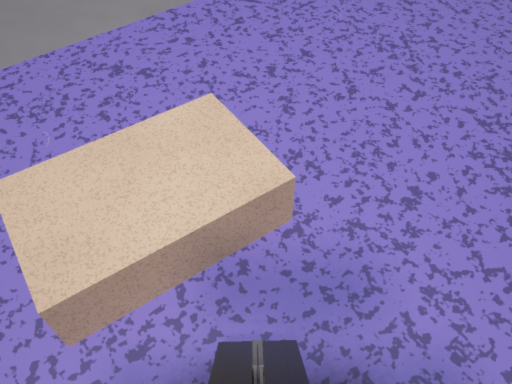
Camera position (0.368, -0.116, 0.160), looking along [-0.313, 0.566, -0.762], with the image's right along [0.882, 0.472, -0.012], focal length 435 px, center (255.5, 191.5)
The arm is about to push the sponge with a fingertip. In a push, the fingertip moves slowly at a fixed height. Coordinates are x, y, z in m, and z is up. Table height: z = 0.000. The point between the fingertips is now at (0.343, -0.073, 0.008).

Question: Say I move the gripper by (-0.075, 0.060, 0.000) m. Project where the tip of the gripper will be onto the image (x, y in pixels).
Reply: (177, 177)

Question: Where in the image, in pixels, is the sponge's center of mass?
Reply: (149, 202)

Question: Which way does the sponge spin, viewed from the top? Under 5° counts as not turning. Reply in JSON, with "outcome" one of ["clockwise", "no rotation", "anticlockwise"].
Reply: {"outcome": "anticlockwise"}

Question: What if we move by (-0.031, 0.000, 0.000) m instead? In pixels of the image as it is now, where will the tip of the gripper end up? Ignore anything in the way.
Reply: (183, 327)
